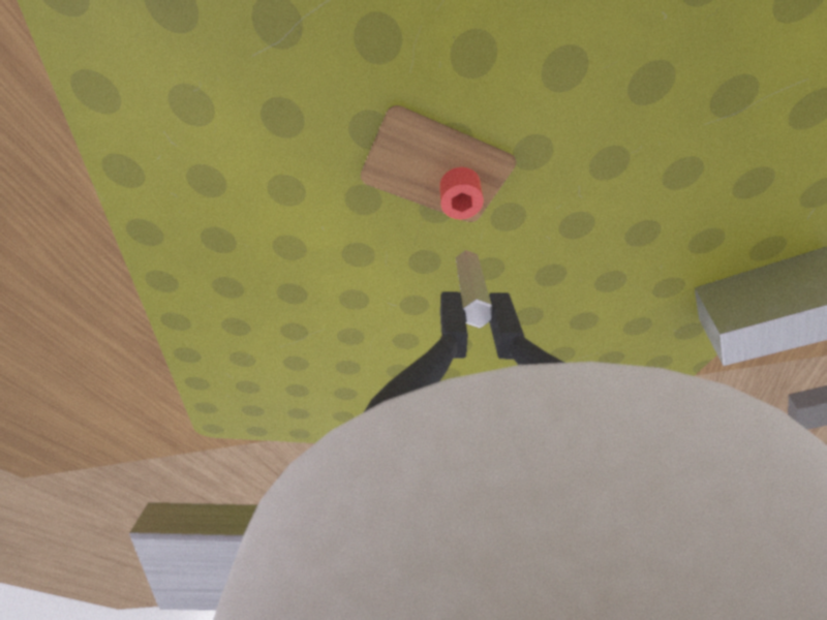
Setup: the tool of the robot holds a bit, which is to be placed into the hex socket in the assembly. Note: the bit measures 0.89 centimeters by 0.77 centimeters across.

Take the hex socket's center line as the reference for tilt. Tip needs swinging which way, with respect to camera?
Toward the camera.
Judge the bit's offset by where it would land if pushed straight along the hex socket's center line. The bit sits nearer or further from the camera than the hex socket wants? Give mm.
Further, 3.2 mm.
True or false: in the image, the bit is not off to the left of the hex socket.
False
